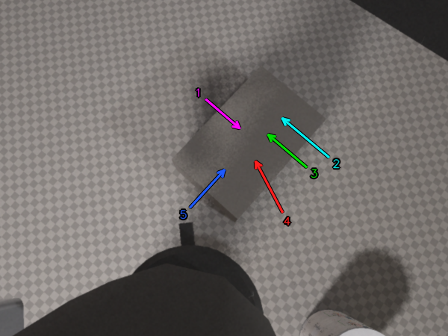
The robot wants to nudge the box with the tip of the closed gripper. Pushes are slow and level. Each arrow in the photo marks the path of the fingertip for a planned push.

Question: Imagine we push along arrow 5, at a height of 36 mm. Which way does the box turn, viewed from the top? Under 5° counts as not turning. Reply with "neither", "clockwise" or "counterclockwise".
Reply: neither
